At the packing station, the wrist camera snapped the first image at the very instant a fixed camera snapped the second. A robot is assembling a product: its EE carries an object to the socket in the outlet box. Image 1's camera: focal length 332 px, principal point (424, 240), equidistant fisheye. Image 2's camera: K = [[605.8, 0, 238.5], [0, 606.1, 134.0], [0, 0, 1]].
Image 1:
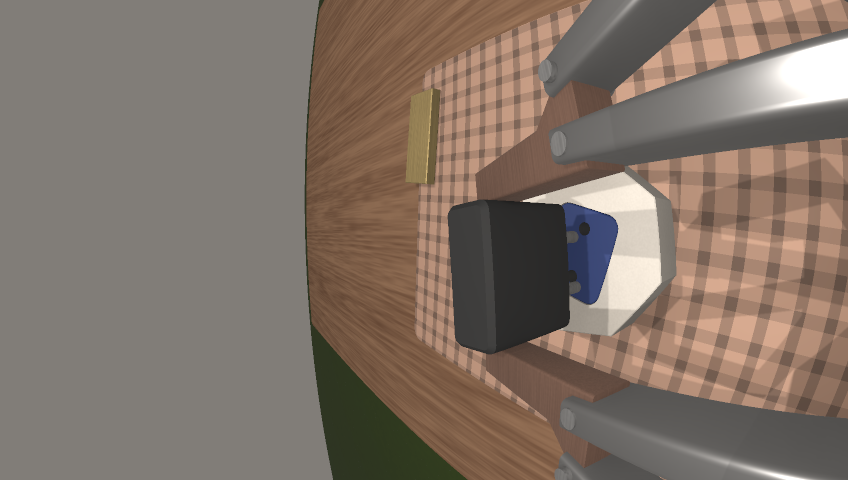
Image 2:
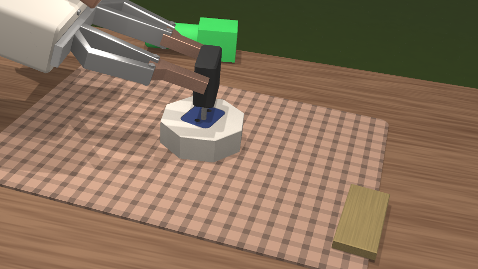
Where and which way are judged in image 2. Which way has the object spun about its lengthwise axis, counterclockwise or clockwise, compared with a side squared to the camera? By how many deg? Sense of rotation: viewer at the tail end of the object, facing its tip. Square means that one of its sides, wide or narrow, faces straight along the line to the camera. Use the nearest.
Clockwise, 6 degrees
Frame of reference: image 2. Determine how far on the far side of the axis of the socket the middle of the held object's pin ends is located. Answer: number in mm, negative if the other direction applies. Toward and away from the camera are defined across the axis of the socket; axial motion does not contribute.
+3.2
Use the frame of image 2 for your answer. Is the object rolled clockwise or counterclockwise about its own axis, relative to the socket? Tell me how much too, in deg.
Counterclockwise, 22 degrees
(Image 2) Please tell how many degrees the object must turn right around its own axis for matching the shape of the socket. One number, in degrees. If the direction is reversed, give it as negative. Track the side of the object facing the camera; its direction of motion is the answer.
-22
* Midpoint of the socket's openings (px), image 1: (578, 253)
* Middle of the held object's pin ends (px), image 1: (575, 261)
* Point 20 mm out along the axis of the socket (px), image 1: (547, 257)
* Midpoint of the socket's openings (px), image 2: (203, 115)
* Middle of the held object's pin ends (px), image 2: (205, 113)
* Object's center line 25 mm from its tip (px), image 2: (206, 87)
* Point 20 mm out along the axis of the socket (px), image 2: (204, 94)
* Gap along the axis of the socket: 0.2 mm
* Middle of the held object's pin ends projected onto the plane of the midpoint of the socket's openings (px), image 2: (205, 113)
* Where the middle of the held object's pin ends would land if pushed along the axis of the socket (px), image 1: (576, 261)
